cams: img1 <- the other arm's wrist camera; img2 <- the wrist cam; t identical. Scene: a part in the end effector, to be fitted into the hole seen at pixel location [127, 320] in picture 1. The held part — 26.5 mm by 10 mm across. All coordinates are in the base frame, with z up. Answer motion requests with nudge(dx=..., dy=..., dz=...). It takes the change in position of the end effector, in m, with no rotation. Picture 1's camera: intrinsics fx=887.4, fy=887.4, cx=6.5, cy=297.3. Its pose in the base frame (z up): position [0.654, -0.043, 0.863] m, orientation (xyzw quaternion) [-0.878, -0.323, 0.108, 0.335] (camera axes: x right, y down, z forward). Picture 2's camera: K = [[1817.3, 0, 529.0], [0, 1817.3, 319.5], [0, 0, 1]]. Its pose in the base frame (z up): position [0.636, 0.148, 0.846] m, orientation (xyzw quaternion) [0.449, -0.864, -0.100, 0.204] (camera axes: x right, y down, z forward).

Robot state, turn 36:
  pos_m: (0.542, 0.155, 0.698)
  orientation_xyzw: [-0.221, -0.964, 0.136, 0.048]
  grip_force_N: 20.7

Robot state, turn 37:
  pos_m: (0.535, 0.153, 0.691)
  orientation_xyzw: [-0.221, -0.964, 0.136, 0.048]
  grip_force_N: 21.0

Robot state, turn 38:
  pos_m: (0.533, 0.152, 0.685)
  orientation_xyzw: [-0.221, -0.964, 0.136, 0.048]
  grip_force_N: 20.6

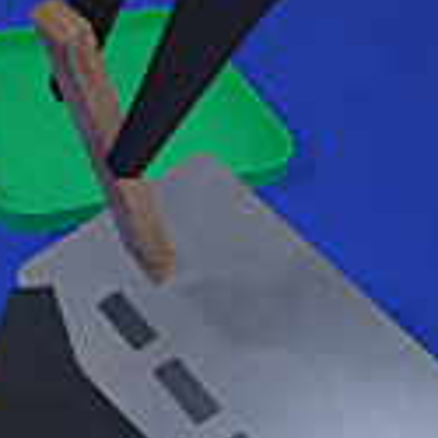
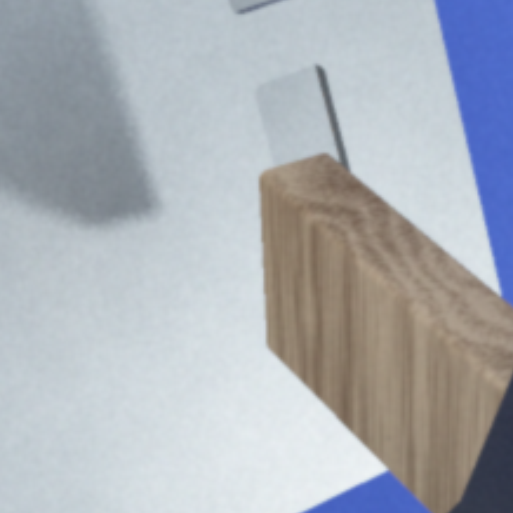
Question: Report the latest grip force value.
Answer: 20.6 N
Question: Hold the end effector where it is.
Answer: nudge(dx=0.000, dy=0.000, dz=0.000)
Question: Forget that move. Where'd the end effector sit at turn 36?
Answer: (0.542, 0.155, 0.698)
